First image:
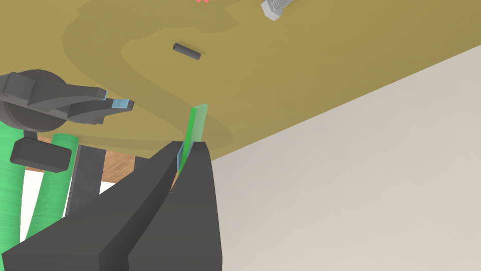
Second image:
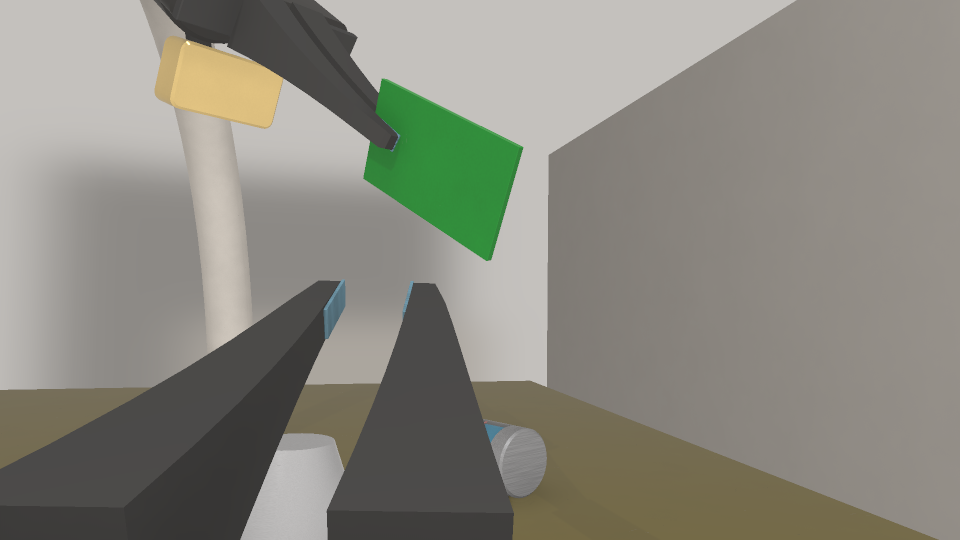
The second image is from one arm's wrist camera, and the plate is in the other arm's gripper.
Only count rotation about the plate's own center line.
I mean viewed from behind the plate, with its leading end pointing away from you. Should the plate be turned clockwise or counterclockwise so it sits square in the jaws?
counterclockwise
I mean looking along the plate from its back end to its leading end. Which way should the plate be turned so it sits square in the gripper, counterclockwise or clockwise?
counterclockwise
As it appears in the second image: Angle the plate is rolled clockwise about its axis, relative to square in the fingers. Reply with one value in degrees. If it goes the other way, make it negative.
-10
